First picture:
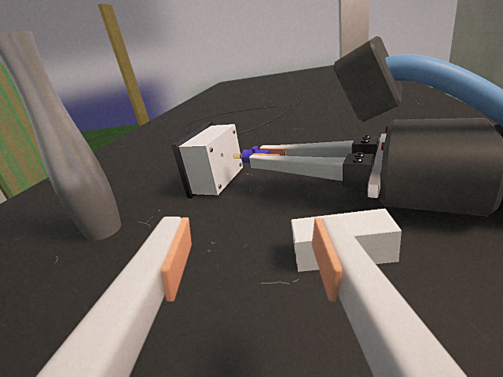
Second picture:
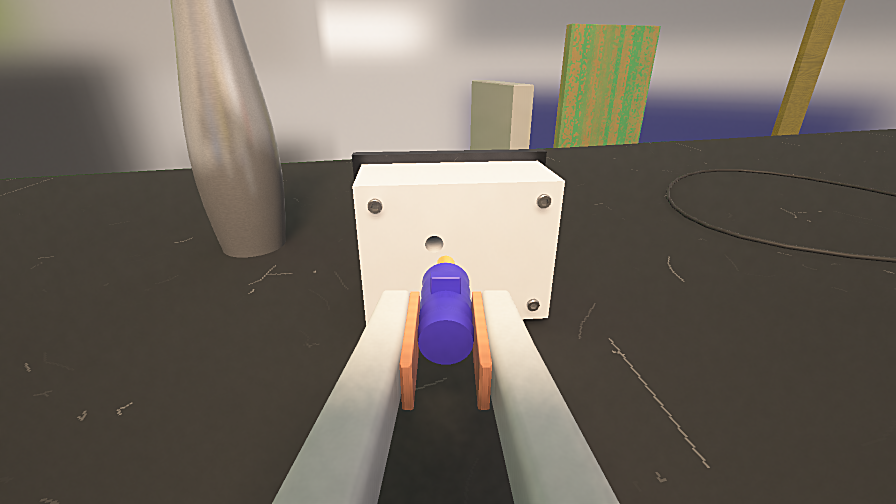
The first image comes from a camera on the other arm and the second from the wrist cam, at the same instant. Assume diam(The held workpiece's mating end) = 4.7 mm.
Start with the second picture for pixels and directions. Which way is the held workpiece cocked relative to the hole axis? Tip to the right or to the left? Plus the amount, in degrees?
right, 5°

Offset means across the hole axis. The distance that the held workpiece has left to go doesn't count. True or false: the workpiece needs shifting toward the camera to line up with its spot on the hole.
True

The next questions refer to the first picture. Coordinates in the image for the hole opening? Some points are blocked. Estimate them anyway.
(222, 156)

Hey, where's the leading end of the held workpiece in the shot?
(234, 155)

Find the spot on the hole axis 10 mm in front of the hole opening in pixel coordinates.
(232, 155)

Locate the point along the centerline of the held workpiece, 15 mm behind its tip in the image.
(249, 156)

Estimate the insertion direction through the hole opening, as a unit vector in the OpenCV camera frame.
[-0.92, -0.03, 0.38]

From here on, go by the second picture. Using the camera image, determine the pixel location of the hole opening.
(434, 244)

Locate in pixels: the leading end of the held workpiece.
(445, 263)

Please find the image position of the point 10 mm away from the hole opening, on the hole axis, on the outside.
(436, 259)

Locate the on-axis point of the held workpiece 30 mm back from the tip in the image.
(445, 332)

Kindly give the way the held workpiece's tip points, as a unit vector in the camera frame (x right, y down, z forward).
[0.00, -0.43, 0.90]

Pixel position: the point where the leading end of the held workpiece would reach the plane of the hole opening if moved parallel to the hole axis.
(442, 247)

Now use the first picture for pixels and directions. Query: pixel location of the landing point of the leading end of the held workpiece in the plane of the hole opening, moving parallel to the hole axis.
(223, 156)
